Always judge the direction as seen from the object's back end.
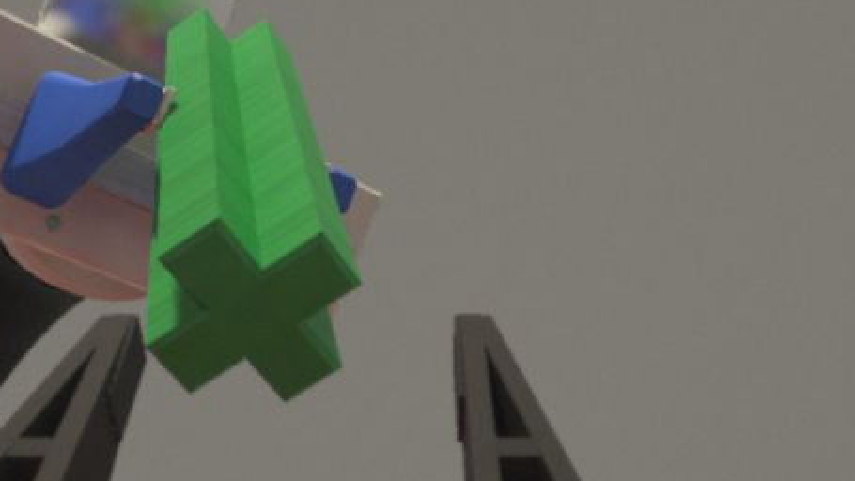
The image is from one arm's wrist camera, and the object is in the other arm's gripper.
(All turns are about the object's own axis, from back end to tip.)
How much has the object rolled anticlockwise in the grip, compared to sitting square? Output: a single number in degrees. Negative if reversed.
28
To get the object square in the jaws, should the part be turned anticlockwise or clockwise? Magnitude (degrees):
28 degrees clockwise
